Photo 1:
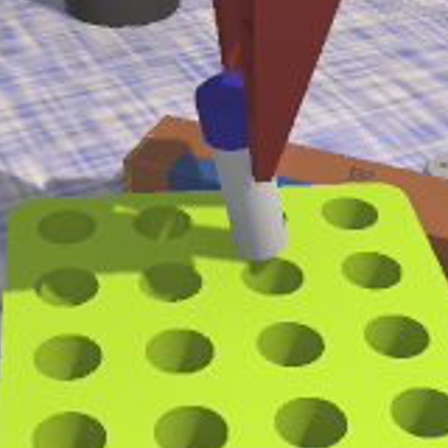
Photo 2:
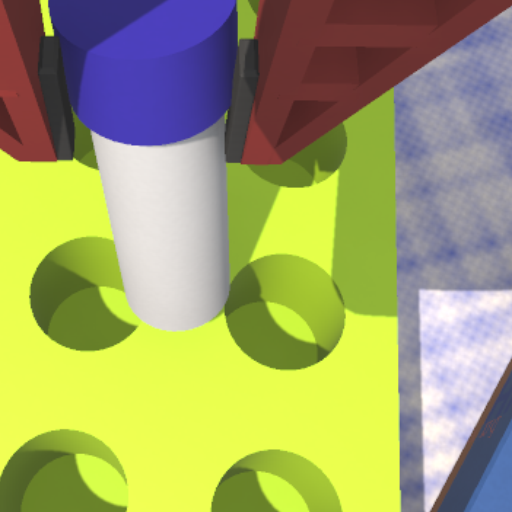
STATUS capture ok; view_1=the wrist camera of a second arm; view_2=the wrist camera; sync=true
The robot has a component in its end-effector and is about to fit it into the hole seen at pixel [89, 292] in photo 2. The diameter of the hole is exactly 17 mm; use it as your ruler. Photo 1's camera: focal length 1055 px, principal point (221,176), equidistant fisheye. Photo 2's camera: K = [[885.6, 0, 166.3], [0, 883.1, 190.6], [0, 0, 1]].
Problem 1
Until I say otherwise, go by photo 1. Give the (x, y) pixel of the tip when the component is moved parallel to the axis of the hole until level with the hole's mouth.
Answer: (261,249)

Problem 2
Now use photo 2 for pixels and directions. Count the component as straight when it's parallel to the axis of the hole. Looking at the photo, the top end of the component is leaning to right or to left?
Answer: left

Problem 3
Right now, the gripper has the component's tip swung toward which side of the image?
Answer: Right

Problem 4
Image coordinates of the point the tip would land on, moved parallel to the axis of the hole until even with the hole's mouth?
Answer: (177,292)

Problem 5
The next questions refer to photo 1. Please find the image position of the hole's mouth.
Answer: (272,276)

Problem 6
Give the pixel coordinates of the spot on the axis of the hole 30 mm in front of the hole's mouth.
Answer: (279,182)

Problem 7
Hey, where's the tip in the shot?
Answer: (261,244)

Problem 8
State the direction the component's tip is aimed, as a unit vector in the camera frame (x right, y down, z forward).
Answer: [0.18, 0.75, 0.64]

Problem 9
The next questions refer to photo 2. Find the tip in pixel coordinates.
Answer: (177,288)

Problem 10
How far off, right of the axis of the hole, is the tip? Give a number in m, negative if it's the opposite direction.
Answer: 0.0124

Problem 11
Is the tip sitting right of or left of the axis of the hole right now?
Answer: right

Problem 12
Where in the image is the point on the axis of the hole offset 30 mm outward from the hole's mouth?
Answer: (72,209)

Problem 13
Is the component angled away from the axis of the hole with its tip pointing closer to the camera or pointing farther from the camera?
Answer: closer

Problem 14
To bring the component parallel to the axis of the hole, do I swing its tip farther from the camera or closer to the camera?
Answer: farther

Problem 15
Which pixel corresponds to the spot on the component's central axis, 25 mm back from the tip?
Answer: (164,178)

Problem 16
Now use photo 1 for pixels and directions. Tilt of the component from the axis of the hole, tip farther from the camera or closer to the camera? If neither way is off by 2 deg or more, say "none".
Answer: farther

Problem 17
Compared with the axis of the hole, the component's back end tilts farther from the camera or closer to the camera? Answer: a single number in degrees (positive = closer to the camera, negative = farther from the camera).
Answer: 9

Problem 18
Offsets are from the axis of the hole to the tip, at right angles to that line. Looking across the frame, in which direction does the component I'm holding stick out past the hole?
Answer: To the left.

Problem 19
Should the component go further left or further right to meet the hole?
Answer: right
